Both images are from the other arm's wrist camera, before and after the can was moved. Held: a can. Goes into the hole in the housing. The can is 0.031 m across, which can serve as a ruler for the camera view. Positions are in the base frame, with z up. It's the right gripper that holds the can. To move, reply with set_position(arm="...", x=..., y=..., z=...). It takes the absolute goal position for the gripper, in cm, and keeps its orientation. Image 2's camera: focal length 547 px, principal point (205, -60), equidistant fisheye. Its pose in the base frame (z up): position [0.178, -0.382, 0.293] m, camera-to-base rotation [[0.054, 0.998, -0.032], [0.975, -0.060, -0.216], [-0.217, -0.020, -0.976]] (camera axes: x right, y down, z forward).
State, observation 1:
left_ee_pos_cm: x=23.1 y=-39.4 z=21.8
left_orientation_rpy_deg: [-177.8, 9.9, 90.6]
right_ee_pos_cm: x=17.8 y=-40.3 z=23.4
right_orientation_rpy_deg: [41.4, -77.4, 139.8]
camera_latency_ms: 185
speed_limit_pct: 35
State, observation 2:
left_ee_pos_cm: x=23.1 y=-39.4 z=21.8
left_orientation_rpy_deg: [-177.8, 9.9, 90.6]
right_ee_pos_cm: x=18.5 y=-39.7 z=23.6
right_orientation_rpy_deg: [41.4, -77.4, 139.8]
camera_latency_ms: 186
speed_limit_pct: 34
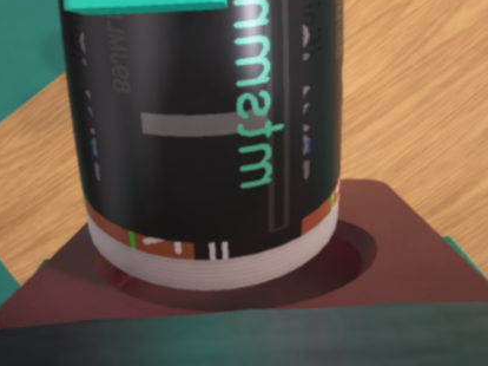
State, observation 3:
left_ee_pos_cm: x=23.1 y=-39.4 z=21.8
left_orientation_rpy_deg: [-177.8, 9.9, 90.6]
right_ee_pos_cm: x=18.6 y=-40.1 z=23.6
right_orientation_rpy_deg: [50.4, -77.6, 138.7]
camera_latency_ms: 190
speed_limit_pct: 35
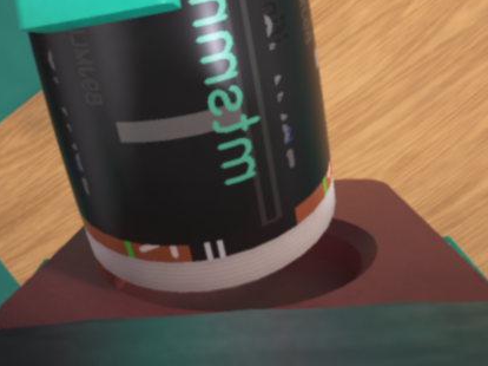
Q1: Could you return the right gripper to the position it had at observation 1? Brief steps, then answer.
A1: Now at x=18.6 y=-40.1 z=23.6
Move by x=-0.8 y=-0.2 z=-0.2
x: 18.6 - 0.8 = 17.8
y: -40.1 - 0.2 = -40.3
z: 23.6 - 0.2 = 23.4
So: set_position(arm="right", x=17.8, y=-40.3, z=23.4)
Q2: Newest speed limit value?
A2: 35%
